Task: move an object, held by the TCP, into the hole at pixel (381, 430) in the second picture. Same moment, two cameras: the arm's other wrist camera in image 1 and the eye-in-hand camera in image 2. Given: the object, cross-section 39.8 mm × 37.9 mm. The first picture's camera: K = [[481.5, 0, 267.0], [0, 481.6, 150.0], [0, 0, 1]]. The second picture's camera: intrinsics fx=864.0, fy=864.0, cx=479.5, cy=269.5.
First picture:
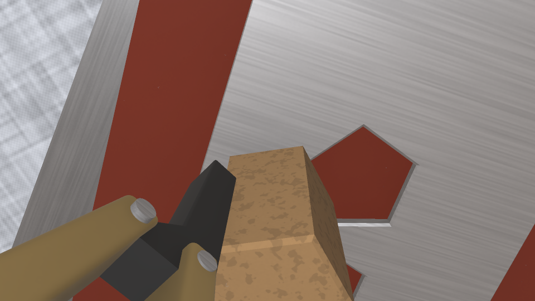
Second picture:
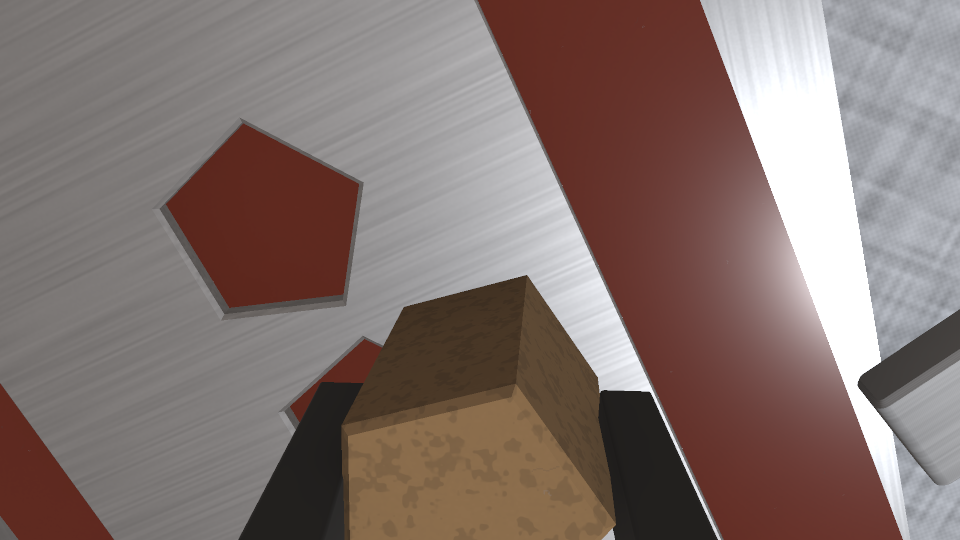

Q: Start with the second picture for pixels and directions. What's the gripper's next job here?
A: Swing the object's tail end 4° right and 3° farther from the camera, pivoting on its leading end. Roll it 27° counterclockwise, as seen from its tail end. Shift the object 20.5 mm left and 24.5 mm farther from the camera. Then guide it straight in.
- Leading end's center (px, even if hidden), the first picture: (274, 193)
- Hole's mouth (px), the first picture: (359, 182)
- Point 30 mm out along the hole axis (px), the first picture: (375, 220)
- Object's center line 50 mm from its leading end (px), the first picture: (273, 290)
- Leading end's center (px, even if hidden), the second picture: (490, 368)
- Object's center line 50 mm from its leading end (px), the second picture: (465, 505)
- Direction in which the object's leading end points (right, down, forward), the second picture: [0.08, -0.27, 0.96]
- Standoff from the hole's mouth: 12.5 mm
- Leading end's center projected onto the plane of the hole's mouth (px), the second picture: (490, 342)
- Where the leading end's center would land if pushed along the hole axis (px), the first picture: (274, 179)
